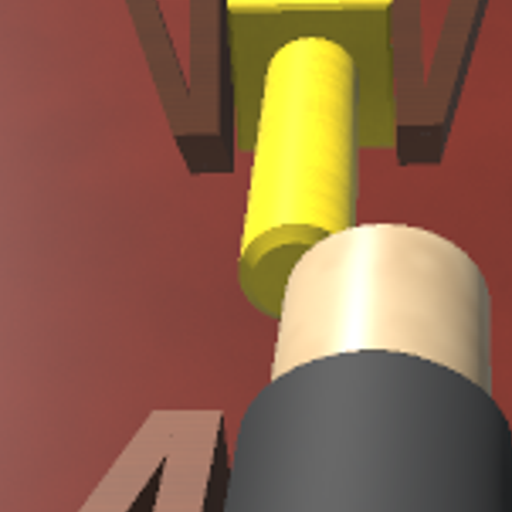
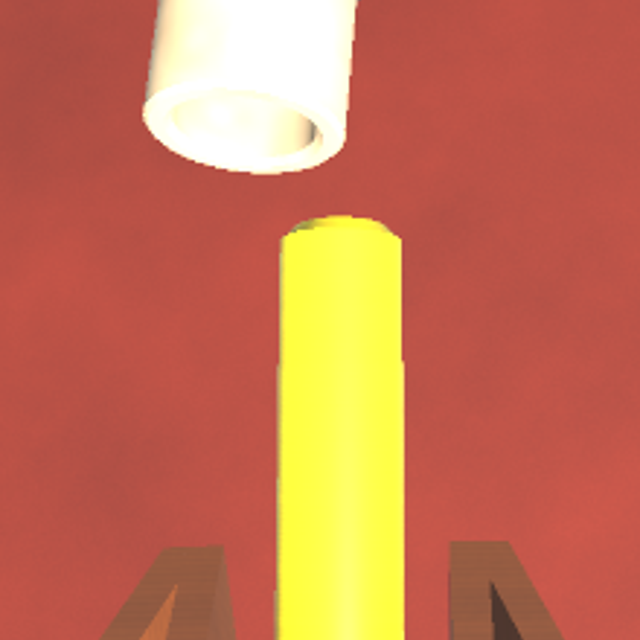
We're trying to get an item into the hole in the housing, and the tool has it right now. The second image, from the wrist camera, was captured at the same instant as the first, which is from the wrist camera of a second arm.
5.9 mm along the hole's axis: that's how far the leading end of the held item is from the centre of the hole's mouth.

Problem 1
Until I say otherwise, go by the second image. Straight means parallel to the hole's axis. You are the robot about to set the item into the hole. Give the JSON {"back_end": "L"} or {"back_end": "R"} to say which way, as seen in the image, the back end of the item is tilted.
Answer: {"back_end": "R"}
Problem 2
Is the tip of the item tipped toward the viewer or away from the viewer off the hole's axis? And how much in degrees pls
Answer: Toward, 7°
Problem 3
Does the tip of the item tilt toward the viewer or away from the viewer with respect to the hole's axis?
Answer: Toward
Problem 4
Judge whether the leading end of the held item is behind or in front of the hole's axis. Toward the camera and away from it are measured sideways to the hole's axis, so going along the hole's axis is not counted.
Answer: Behind
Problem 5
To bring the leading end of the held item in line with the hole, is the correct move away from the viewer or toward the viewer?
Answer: Toward
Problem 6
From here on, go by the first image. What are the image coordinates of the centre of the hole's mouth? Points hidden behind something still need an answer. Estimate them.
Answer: (388, 301)
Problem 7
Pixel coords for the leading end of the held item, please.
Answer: (296, 281)
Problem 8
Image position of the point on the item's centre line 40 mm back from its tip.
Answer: (314, 64)
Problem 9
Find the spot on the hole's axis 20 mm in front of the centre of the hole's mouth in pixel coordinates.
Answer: (400, 141)
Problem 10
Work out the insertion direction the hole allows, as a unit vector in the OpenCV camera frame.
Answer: [0.00, 0.56, -0.83]
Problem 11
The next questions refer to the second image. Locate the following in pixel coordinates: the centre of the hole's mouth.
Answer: (244, 133)
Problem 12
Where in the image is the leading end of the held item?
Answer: (341, 228)
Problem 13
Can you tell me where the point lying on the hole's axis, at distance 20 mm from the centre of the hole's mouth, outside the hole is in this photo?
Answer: (214, 400)
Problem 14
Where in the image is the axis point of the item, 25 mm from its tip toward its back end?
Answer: (339, 577)
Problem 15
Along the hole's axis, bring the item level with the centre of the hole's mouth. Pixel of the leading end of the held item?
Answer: (347, 155)
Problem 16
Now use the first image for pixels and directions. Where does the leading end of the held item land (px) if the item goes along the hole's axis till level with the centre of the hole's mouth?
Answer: (288, 333)
